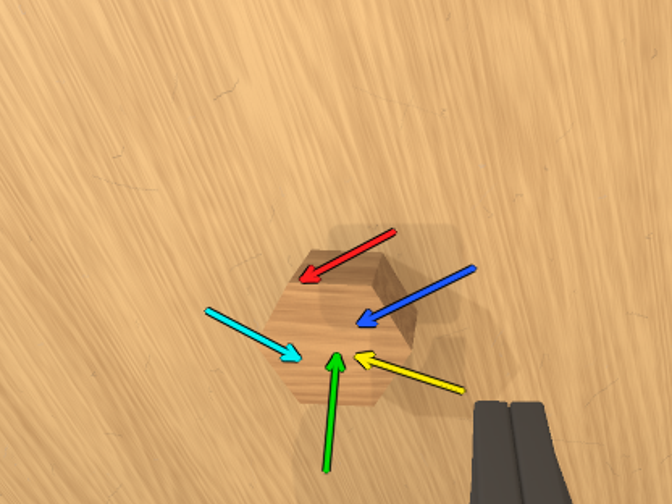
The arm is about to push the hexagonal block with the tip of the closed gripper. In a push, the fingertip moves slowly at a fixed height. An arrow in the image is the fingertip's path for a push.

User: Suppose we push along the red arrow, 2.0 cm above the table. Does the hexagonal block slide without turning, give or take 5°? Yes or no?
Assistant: No
